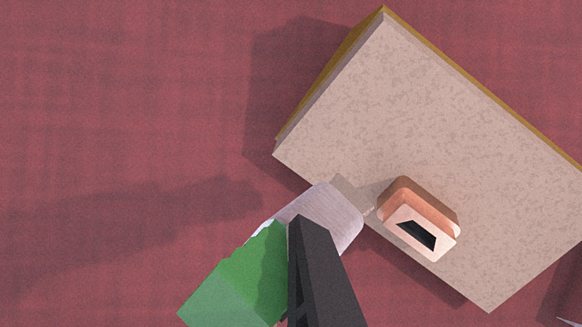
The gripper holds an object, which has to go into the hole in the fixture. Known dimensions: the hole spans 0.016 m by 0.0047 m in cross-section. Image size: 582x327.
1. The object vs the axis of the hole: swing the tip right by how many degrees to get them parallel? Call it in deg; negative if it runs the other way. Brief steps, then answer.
Tip at [353, 192]
50 mm back along its center line: [293, 250]
If it were straight, that would be at [344, 296]
The difference has a component of 49.1 px left
At about 4.35 px/mm, that's 49.1 / 4.35 = 11.3 mm
Its back end leans asin(11.3 / 50) = 13° that way, so its tip points right
=> -13
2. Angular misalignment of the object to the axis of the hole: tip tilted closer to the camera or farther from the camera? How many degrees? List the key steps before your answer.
Tip at [353, 192]
50 mm back along its center line: [293, 250]
If it were straight, that would be at [344, 296]
The difference has a component of 39.2 px closer to the camera
At about 3.6 px/mm, that's 39.2 / 3.6 = 10.9 mm
Its back end leans asin(10.9 / 50) = 13° that way, so its tip points farther from the camera
=> Farther, 13°
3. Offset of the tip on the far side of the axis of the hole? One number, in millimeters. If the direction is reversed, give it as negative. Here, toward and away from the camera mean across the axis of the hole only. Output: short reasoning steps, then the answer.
Tip at [353, 192], hole at [419, 233]
Gap along the axis ≈ 2.4 mm
Pushed straight in, it lands at [353, 189]
Its miss has a component of 44.9 px closer to the camera
Scale that way ≈ 2.78 px/mm
Offset = 44.9 / 2.78 = 16.2 mm
=> -16.2
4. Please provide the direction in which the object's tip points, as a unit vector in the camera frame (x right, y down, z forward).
[0.37, -0.23, 0.90]
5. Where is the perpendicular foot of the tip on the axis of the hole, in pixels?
[420, 237]
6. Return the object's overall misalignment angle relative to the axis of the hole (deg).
18°
